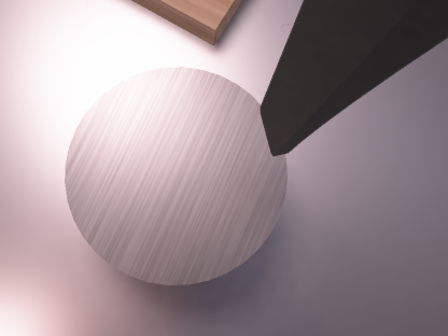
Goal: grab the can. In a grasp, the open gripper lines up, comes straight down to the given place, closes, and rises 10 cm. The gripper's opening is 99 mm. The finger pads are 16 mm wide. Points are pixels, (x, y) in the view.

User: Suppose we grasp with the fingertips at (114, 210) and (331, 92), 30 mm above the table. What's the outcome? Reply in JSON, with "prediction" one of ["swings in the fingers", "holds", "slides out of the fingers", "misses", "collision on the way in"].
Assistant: {"prediction": "collision on the way in"}
